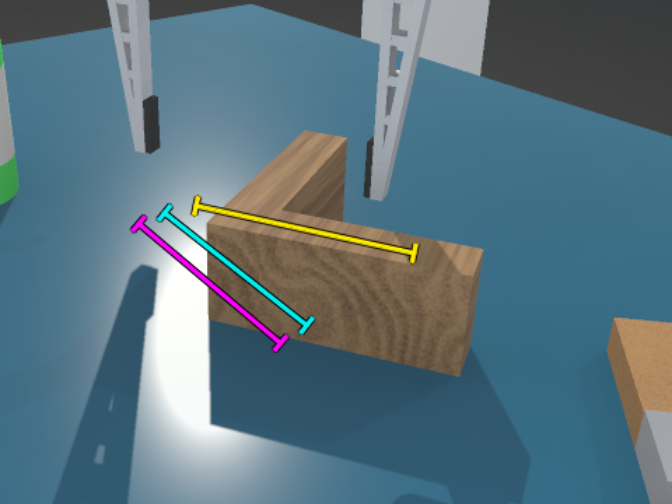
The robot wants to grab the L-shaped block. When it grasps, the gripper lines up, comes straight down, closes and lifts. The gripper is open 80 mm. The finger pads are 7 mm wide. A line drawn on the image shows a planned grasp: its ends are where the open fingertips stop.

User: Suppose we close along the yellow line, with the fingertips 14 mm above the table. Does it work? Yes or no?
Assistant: Yes
